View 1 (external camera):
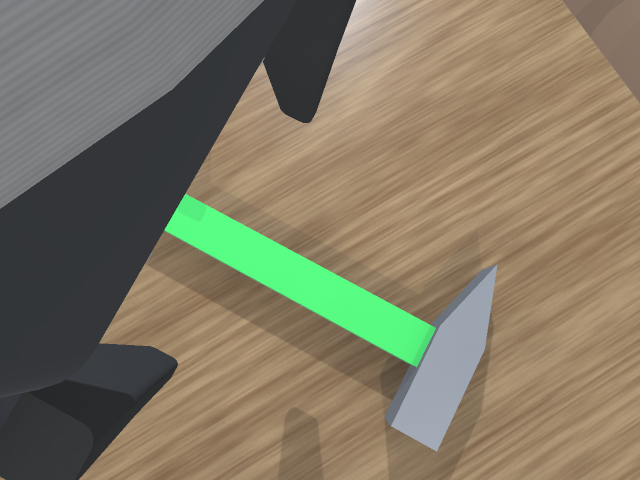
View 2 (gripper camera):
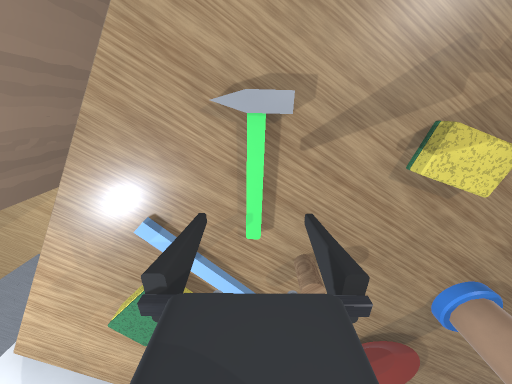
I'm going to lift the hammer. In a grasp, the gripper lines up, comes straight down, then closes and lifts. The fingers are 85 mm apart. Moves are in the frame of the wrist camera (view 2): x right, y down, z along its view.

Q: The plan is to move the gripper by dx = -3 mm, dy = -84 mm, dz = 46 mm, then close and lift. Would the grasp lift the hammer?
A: Yes.
